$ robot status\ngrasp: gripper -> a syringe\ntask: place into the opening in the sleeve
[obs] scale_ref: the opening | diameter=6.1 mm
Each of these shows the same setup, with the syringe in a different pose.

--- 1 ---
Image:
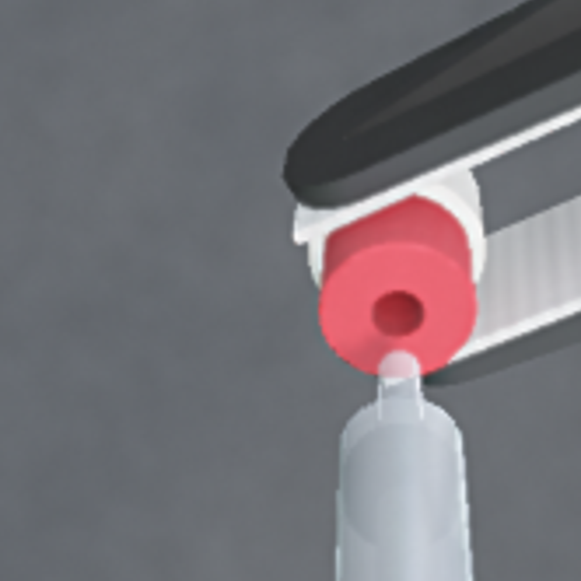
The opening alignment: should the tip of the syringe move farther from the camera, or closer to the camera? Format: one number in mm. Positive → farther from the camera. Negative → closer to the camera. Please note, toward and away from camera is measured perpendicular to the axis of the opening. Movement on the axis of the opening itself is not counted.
0.0
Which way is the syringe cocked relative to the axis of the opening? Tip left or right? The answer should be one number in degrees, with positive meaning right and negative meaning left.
0
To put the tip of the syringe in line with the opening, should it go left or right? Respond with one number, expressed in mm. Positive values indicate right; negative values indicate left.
0.0
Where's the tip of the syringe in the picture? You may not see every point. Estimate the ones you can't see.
x=398, y=367

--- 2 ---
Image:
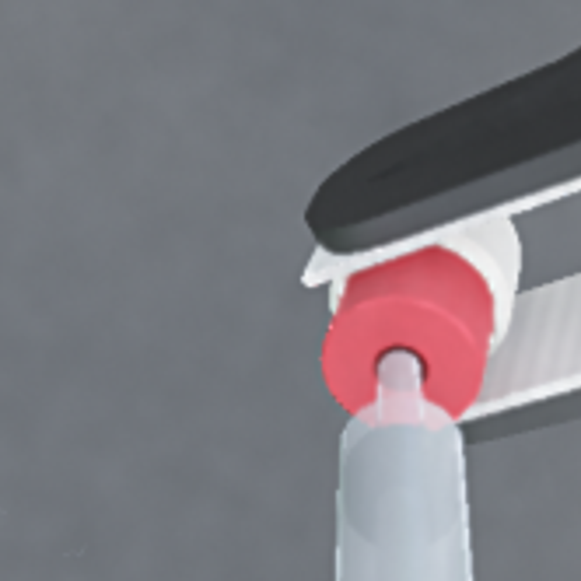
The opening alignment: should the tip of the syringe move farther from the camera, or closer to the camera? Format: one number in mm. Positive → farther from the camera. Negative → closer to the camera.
1.4
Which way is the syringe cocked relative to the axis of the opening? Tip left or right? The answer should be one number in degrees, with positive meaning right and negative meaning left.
-9
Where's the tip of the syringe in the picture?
x=398, y=367

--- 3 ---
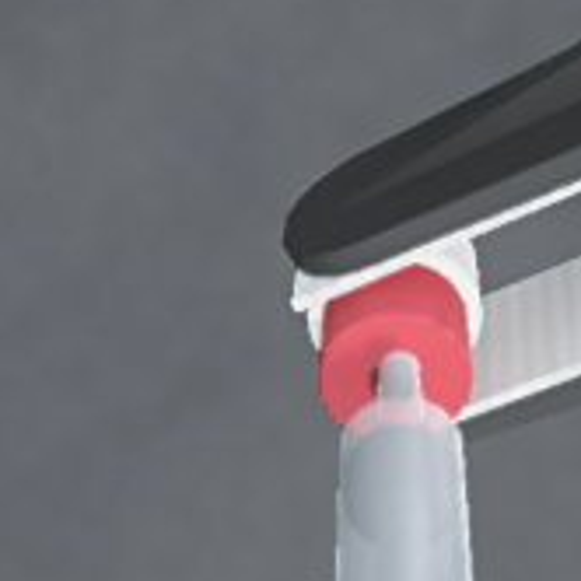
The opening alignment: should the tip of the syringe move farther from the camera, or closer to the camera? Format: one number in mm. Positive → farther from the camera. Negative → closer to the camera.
7.7
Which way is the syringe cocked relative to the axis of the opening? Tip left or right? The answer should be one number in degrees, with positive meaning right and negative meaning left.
0
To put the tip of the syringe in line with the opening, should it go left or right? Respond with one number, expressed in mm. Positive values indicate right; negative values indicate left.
-0.4
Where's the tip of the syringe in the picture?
x=398, y=367
